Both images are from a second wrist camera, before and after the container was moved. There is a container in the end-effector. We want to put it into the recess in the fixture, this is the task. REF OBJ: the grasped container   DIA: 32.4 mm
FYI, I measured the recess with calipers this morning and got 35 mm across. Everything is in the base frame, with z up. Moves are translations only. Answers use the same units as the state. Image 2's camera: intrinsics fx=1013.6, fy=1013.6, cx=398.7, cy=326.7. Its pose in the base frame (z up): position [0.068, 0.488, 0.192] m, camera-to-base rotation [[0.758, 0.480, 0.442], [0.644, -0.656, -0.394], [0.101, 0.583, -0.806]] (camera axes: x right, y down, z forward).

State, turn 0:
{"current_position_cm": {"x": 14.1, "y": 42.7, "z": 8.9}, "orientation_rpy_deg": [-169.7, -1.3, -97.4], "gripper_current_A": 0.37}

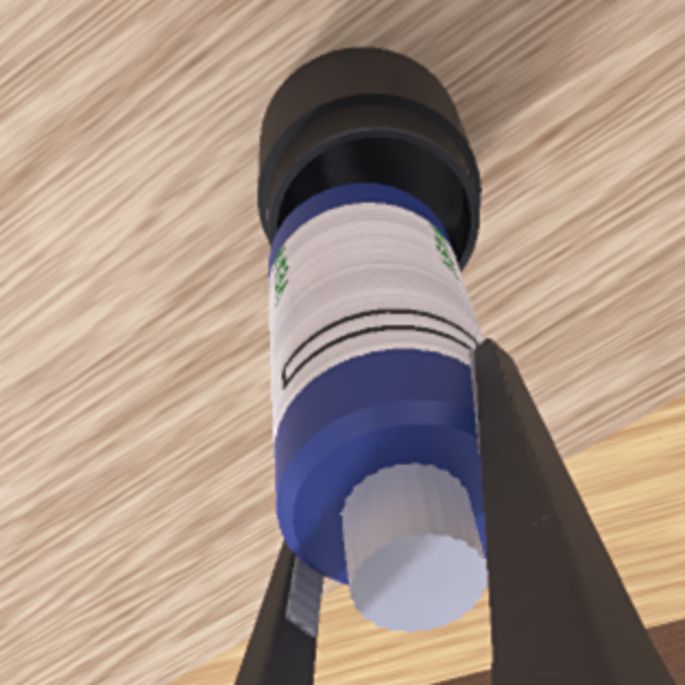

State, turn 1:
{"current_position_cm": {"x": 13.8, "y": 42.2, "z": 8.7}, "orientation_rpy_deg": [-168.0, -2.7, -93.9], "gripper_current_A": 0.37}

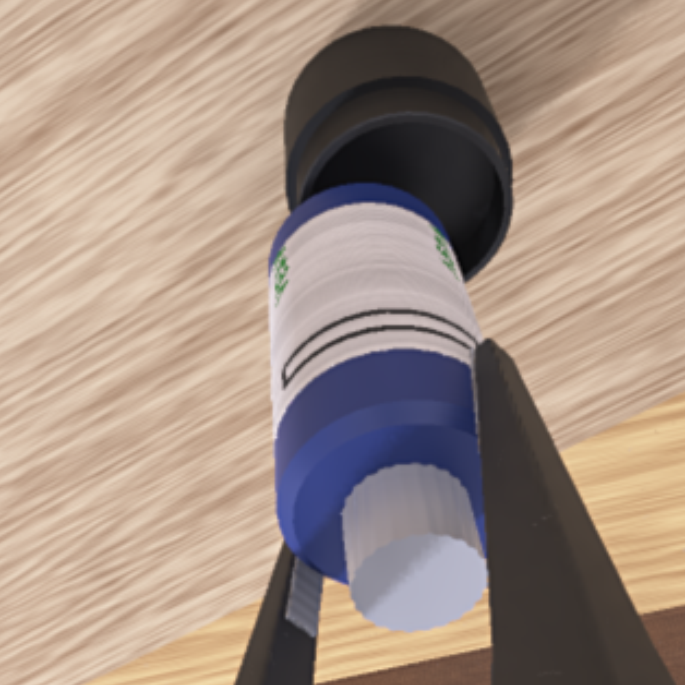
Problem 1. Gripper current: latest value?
0.37 A
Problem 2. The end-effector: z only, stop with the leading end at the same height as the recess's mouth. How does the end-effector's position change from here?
{"x": 0.0, "y": 0.0, "z": -0.2}
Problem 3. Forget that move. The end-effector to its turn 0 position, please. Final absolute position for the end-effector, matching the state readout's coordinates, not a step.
{"x": 14.1, "y": 42.7, "z": 8.9}
